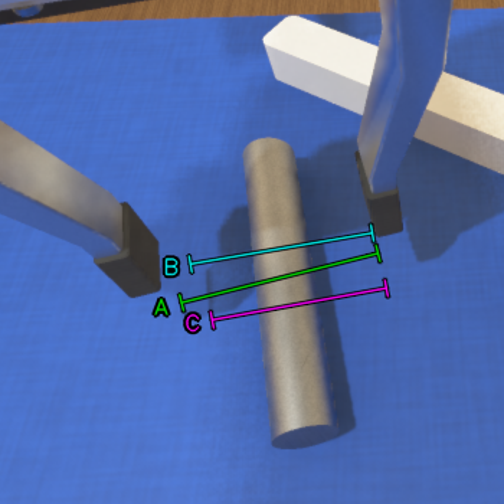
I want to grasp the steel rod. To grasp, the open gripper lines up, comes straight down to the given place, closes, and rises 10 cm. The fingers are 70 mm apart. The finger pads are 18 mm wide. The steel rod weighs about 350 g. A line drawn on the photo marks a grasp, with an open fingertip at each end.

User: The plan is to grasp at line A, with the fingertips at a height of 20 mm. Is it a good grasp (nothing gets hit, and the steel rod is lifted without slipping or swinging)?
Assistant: No.
